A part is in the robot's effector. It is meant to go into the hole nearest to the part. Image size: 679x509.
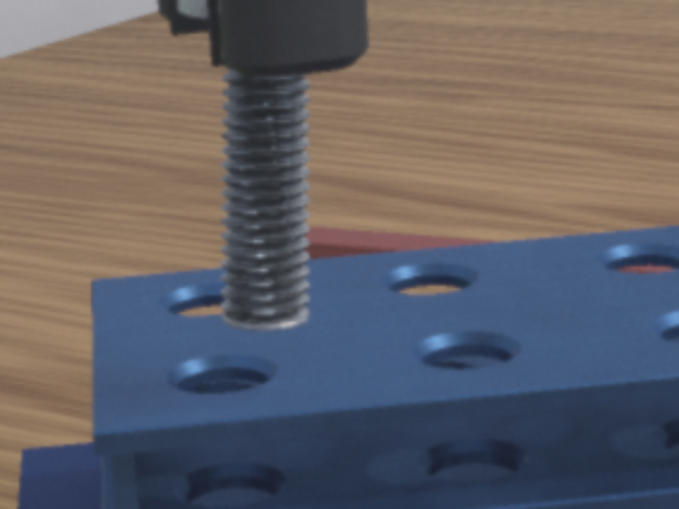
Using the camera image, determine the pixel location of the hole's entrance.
(222, 373)
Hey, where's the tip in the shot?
(264, 320)
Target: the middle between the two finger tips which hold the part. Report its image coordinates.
(258, 42)
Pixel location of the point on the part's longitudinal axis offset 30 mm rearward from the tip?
(266, 97)
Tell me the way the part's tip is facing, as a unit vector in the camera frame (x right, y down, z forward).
[-0.01, 0.99, 0.13]
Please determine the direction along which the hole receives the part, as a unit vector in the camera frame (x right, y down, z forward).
[0.06, 0.98, 0.18]
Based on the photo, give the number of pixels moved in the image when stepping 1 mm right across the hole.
7.3
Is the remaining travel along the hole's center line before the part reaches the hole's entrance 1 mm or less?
No
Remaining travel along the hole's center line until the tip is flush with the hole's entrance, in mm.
9.2 mm
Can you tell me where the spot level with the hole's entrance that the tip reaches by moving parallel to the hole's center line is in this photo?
(269, 386)
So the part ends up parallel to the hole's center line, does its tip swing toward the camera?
No
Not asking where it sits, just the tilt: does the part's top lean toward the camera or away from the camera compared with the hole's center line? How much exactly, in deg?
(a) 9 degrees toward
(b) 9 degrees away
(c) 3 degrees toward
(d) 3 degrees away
d
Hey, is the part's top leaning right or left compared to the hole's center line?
Right
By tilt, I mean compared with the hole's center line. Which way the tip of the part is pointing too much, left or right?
It points too much to the left.
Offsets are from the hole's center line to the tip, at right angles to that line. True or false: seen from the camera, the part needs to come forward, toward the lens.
False
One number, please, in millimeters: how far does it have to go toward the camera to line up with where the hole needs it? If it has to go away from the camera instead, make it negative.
-6.5 mm
